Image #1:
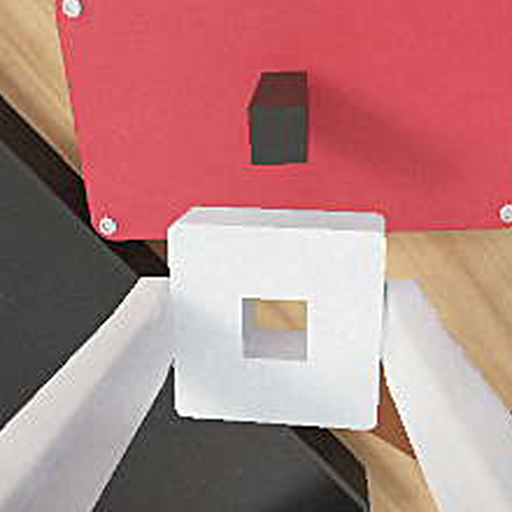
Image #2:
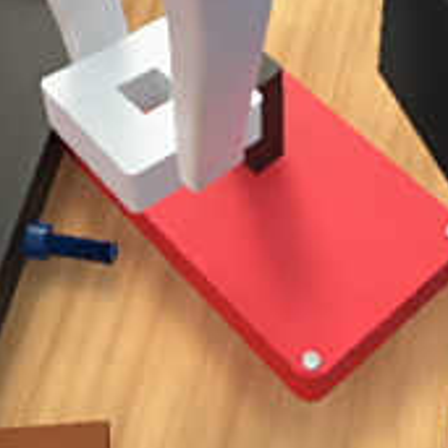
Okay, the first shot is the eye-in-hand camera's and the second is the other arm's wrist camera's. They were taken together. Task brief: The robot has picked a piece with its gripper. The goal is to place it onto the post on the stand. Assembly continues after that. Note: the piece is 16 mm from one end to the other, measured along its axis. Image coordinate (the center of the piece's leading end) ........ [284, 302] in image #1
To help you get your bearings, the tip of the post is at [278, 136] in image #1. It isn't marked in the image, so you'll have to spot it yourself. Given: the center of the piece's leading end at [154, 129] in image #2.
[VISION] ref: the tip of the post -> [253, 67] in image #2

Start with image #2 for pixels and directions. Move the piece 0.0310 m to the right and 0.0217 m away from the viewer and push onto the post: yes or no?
No. Tilt the piece's back end 2.8 degrees to the left and 8.4 degrees toward the viewer, pivoting on its leading end. Roll it 2.5 degrees anticlockwise, as seen from its back end. Then make that move, and push it straight on.
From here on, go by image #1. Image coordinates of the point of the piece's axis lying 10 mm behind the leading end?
[278, 319]
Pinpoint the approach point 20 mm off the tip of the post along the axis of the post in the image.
[273, 162]
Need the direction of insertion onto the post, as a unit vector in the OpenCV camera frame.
[0.02, -0.40, 0.91]
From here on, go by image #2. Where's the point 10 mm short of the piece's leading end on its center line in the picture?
[151, 105]
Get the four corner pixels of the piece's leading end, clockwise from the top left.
[46, 121], [170, 54], [263, 137], [134, 216]
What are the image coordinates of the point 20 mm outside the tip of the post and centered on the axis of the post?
[251, 25]
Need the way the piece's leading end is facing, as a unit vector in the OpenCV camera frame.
[0.01, 0.71, 0.70]
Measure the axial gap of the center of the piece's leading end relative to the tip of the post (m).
0.0048
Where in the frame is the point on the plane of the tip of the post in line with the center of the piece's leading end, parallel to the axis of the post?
[155, 138]
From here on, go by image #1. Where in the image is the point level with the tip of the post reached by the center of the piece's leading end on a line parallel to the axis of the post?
[285, 293]
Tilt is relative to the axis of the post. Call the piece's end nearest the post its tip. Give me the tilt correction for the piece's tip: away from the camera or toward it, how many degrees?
Toward the camera, 6.3°
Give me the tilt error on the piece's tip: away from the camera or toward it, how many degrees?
Away from the camera, 6.3°
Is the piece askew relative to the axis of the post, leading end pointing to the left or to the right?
right
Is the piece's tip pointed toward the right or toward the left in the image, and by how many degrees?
Toward the right, 6.3°
